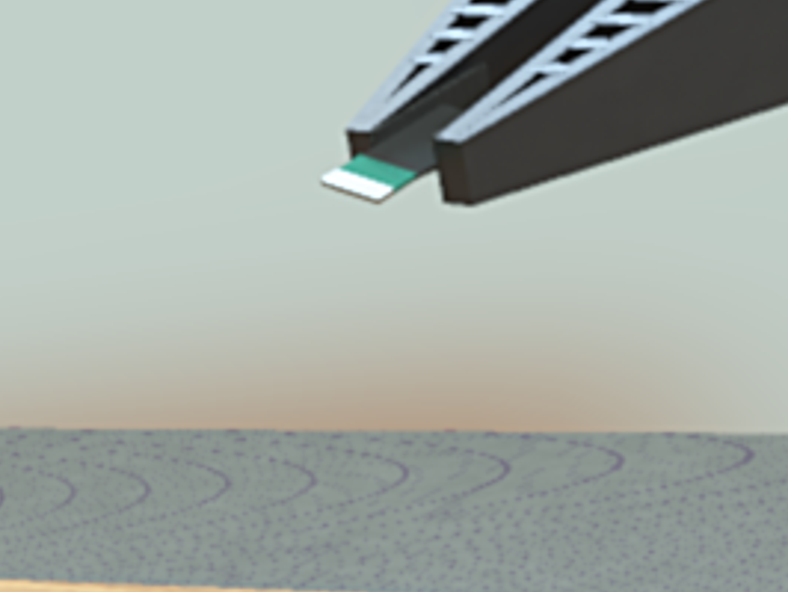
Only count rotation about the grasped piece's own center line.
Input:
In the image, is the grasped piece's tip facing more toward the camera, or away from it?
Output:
toward
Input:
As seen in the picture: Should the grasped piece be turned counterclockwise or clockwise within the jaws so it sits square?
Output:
counterclockwise
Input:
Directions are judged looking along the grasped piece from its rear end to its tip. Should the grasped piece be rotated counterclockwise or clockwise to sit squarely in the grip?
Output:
clockwise
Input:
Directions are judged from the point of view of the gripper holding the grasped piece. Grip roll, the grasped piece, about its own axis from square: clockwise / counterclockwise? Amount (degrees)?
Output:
counterclockwise, 12°
